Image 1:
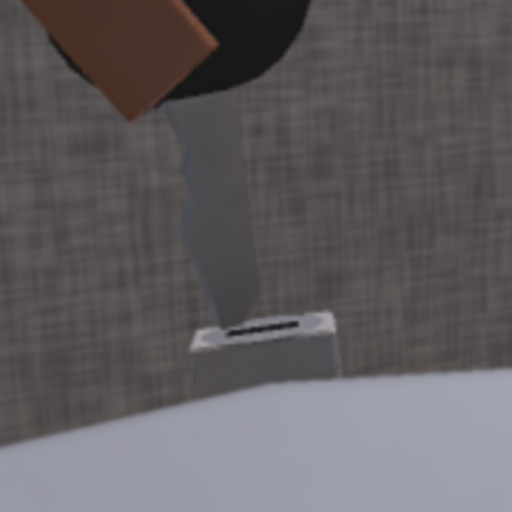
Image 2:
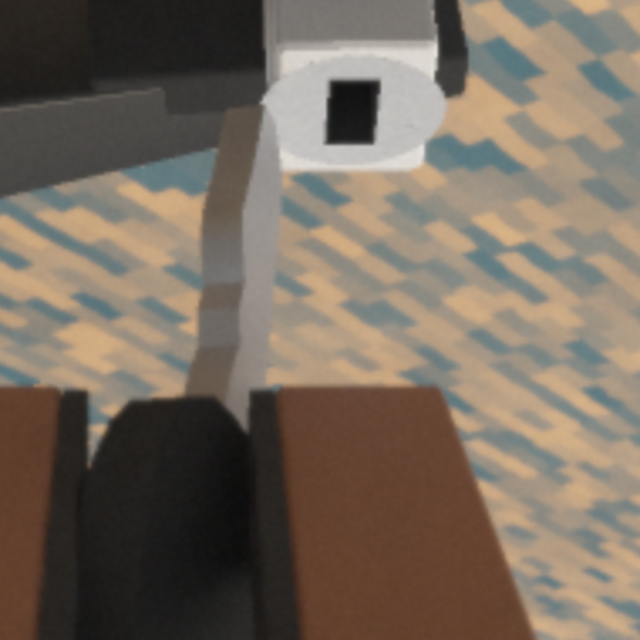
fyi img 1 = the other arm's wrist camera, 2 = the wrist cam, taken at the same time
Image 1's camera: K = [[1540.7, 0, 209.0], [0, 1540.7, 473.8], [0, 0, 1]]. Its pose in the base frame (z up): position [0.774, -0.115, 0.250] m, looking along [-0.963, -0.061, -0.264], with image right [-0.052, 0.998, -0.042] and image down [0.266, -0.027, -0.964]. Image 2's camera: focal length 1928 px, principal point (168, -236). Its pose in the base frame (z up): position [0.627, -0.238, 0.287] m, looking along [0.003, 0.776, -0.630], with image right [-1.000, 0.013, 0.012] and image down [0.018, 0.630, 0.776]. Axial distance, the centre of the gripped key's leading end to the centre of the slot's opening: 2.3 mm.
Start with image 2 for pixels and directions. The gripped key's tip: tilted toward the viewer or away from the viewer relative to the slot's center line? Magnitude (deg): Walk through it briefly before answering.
If it were straight, the gripped key would be seen about 55° from end-on
It's seen about 56° from end-on
Its rear end leans 56 - 55 = 1° away from the viewer, so its tip points toward the viewer
Final answer: 1 degree toward
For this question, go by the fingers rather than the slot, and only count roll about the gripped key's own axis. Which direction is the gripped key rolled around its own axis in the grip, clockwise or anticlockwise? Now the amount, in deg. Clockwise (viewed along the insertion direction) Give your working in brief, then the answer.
Across its tip, its midline runs from (231, 117) to (270, 113)
Square in the fingers, that would run from (229, 113) to (271, 117)
So it's rolled about 21° anticlockwise
Final answer: 21 degrees anticlockwise
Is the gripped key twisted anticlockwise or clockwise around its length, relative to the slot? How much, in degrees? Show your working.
Across its tip, its midline runs from (231, 117) to (270, 113)
Matched to the slot, that would run from (229, 113) to (271, 117)
So it's rolled about 20° anticlockwise
Final answer: 20 degrees anticlockwise
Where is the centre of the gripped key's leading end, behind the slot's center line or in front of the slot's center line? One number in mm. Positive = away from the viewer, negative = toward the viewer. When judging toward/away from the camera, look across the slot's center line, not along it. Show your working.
Image 2: tip at (250, 115), slot at (352, 111)
Image 1: tip at (227, 324), slot at (262, 329)
Let g be the gap along the axis, d the offset away from image 2's camera, and s the offset to the right in image 2
s ≈ -6.9 mm
In image 2 it looks -0.2 mm out along the axis: 0.82 g + 0.57 d + 0.02 s = -0.2
In image 1 it looks -3.3 mm across the axis (right is positive): 1.0 d - 0.03 s = -3.3
Solving: g = 2.4 mm, d = -3.5 mm
Final answer: -3.5
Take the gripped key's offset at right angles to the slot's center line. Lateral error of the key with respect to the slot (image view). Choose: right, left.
Left
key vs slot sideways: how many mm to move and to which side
6.9 mm, right
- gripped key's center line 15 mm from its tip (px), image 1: (205, 175)
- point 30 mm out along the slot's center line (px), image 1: (218, 33)
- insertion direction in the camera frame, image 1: [0.15, 0.95, 0.26]
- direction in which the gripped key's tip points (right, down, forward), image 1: [0.15, 0.92, 0.37]
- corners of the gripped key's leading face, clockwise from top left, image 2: (225, 109), (265, 104), (275, 121), (236, 126)
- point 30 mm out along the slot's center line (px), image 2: (389, 540)
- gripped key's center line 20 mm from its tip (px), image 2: (222, 393)
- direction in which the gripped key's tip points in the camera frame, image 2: [0.11, -0.71, 0.70]
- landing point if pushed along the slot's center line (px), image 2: (249, 87)
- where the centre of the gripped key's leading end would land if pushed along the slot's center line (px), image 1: (231, 346)
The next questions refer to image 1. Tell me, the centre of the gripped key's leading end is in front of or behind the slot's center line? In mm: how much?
7.0 mm in front
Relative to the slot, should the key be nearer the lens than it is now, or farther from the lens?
Farther
